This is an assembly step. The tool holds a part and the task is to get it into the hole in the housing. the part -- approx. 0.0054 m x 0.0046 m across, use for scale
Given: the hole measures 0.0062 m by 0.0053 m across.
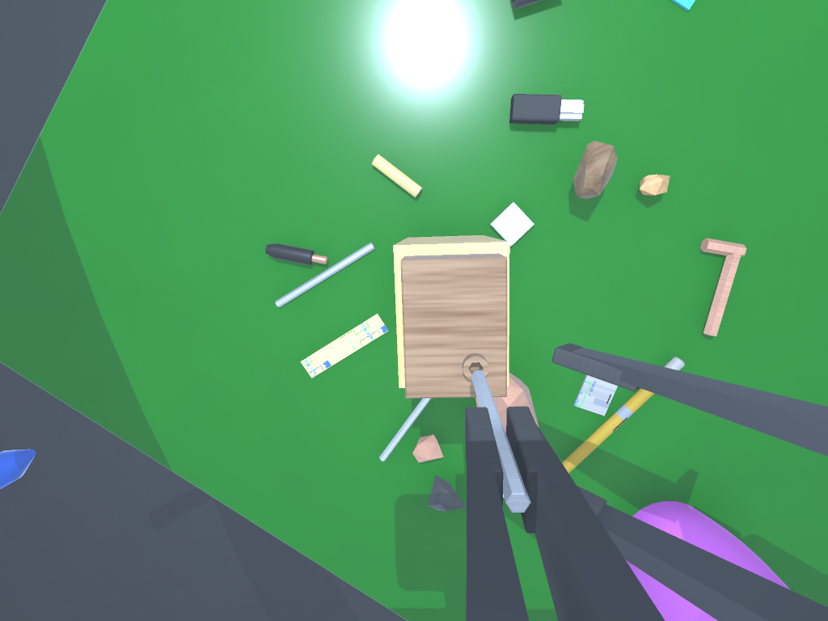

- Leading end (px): (478, 375)
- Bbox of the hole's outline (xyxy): [468, 362, 482, 375]
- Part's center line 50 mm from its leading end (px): (496, 432)
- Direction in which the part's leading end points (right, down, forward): [0.03, -0.19, 0.98]
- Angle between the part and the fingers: 4 deg
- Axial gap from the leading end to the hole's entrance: 9.9 mm
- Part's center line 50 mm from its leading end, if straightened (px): (494, 432)
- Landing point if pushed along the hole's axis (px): (475, 368)
